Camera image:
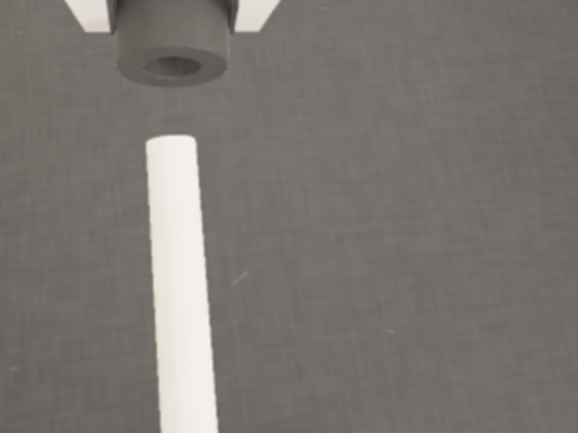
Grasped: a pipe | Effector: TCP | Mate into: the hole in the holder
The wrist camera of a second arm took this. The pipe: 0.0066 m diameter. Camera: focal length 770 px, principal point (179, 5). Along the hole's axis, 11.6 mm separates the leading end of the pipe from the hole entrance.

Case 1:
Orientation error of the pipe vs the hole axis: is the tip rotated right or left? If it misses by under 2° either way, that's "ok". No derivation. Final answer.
left
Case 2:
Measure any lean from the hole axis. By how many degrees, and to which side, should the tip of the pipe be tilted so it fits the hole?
3.2° to the right
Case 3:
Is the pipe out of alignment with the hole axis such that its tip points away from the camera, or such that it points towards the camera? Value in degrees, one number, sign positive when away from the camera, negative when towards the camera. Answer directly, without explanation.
-3.0
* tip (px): (170, 141)
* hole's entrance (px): (172, 68)
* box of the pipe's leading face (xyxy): [146, 135, 194, 147]
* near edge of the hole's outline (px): (172, 57)
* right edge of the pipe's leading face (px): (194, 140)
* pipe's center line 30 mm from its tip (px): (186, 387)
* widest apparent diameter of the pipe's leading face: 48 px
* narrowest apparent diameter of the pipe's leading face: 11 px
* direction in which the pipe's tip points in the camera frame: [-0.07, -0.92, 0.40]
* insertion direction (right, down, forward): [-0.01, -0.89, 0.45]
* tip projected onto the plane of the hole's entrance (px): (170, 62)
